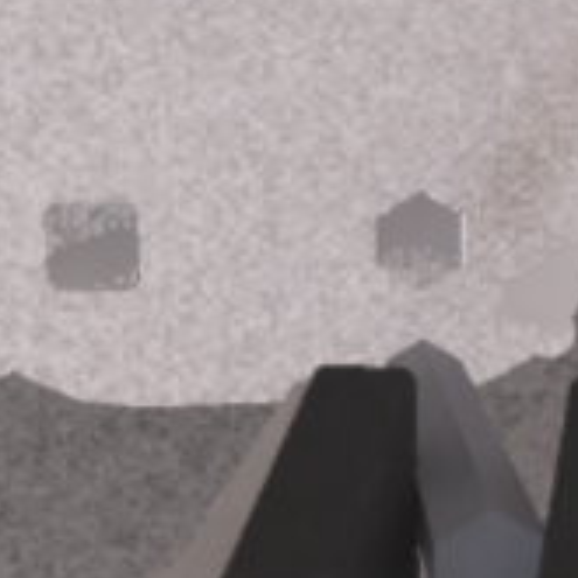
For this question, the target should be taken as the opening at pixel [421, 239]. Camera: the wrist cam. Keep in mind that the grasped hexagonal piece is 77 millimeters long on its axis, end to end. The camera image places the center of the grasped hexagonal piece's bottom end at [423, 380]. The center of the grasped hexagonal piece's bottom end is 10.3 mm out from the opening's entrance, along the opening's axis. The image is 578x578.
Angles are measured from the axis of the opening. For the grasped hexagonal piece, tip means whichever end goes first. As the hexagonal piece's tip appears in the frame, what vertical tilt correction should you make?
Tip tilted up
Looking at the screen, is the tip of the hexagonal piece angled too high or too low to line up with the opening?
Too low
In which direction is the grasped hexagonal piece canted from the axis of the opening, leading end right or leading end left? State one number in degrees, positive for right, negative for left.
8
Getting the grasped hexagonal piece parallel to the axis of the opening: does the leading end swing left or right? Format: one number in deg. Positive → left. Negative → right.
8
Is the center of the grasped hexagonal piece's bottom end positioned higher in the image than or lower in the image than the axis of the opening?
Lower
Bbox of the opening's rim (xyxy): [379, 194, 462, 284]
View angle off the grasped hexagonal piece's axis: 9 degrees
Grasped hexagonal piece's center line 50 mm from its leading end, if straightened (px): [553, 556]
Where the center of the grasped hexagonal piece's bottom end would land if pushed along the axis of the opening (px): [403, 354]
